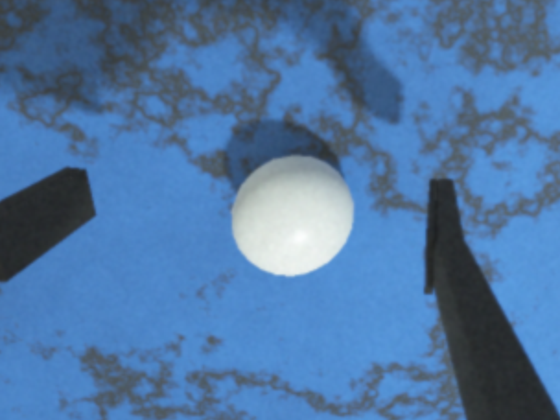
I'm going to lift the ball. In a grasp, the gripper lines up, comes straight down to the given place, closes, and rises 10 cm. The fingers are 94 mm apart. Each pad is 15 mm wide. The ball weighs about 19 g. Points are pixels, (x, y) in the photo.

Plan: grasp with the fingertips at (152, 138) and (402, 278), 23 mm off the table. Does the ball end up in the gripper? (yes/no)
yes
